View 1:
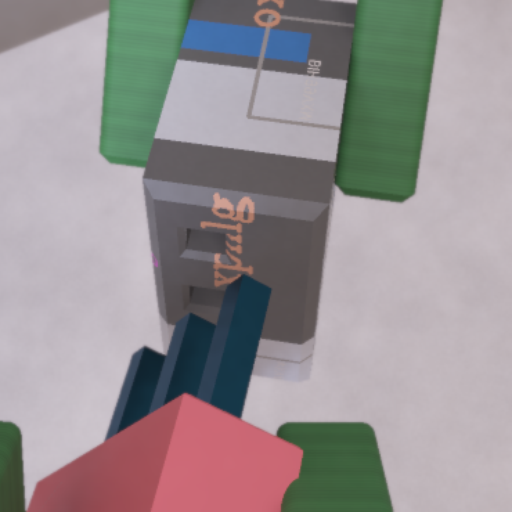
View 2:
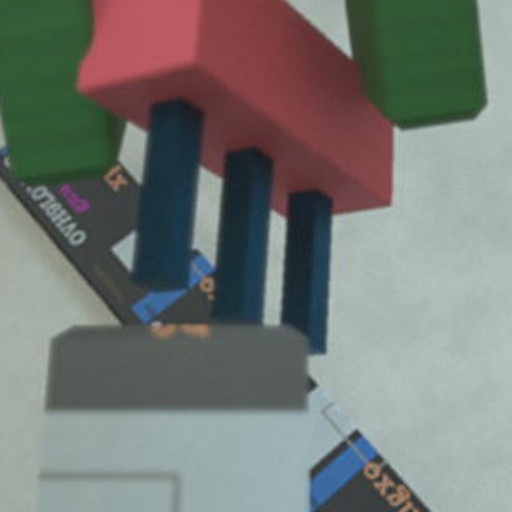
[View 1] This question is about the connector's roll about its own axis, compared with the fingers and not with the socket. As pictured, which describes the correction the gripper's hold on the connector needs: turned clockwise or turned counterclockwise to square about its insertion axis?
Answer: It needs to be turned counterclockwise.

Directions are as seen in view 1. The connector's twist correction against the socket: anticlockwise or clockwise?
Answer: The twist correction is anticlockwise.

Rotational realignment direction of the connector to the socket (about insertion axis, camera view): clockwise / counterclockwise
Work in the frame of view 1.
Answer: counterclockwise

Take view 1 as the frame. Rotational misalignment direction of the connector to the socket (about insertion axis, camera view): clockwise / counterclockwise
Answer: clockwise

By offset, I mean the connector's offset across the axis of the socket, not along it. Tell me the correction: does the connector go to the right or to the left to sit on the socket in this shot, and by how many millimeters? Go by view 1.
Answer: To the right, 1 millimeter

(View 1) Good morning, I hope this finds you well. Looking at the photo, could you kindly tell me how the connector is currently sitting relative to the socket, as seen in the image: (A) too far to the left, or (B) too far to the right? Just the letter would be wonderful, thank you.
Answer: A

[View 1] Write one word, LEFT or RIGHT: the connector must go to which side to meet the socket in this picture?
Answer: RIGHT

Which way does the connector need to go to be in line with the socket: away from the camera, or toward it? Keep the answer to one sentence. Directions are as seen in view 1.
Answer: It needs to go away from the camera.

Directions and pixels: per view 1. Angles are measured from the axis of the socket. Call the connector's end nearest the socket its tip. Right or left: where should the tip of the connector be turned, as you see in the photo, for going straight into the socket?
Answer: left

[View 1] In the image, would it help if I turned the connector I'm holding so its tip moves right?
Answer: No

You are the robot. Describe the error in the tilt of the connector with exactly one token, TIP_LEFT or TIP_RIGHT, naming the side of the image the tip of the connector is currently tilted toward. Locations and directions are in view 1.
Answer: TIP_RIGHT
